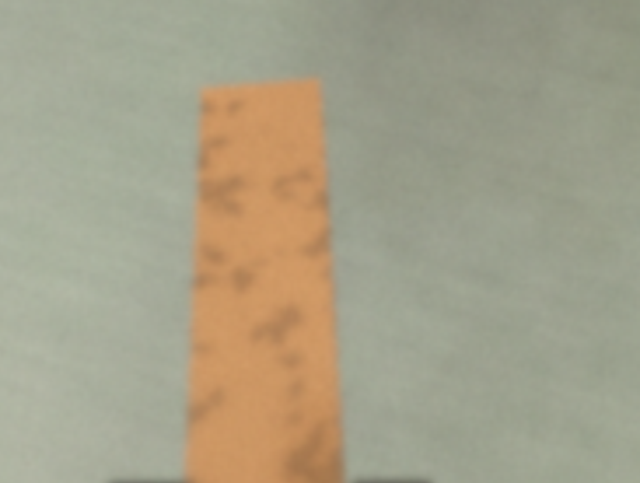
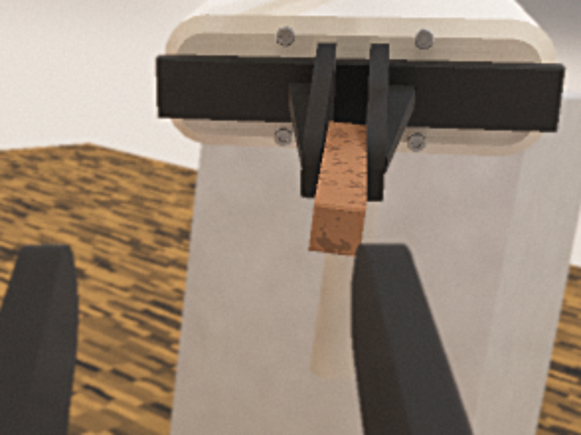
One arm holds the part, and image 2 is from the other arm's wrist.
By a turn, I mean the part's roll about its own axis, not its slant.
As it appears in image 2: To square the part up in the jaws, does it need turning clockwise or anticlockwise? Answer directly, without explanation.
Anticlockwise
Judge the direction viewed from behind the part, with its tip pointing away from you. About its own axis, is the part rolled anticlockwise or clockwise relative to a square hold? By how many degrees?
Anticlockwise, 5 deg
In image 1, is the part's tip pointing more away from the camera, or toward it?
Away
